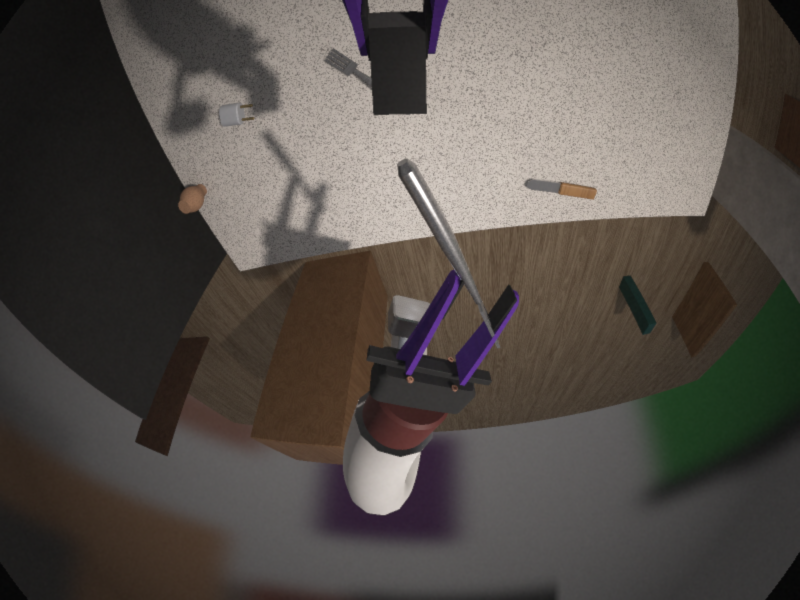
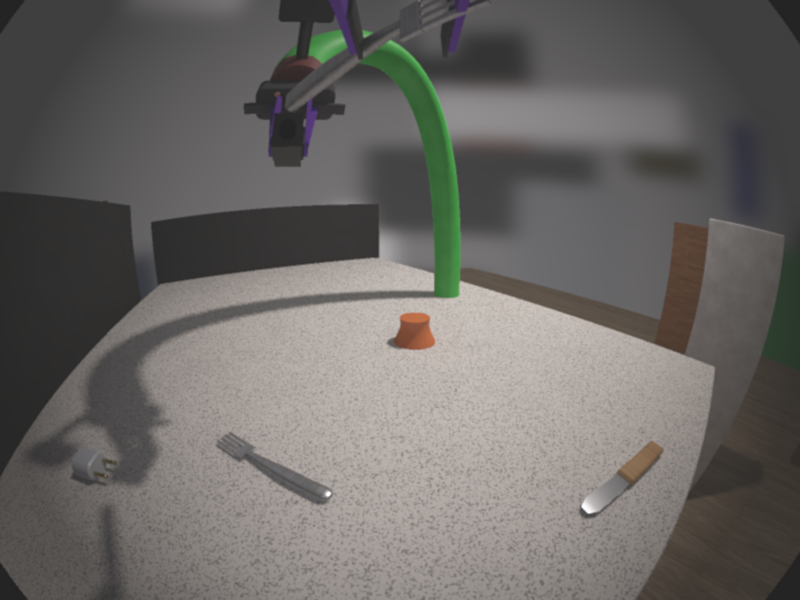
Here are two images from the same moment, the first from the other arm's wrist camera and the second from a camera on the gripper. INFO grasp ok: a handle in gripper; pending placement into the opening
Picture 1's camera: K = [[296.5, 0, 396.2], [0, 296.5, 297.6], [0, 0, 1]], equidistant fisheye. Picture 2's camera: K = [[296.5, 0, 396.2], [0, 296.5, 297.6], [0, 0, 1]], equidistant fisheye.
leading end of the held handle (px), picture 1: (402, 162)
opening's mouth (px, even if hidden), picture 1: (400, 112)
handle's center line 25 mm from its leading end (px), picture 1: (429, 208)
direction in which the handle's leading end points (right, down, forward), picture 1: [-0.50, -0.66, -0.57]
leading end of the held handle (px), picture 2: (289, 104)
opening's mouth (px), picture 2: (287, 129)
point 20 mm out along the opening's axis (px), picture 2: (287, 115)
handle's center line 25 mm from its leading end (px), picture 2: (310, 86)
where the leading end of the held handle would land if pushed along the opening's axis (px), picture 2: (289, 119)
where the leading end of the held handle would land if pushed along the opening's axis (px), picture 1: (400, 113)

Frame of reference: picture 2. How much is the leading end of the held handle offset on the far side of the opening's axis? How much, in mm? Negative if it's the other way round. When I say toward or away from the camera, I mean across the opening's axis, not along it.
7.2

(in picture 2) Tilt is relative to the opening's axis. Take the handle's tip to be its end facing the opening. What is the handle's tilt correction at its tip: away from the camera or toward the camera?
The tip needs 5° toward the camera.

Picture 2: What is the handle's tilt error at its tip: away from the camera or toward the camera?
The tip is off by 5° away from the camera.

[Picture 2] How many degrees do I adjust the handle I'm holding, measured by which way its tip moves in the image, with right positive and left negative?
28°

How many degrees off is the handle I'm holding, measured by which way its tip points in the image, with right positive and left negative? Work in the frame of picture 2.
-28°

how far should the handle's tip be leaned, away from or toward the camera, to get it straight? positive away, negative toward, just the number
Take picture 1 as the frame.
+2°

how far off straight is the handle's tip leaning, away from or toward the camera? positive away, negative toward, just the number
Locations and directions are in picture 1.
-2°
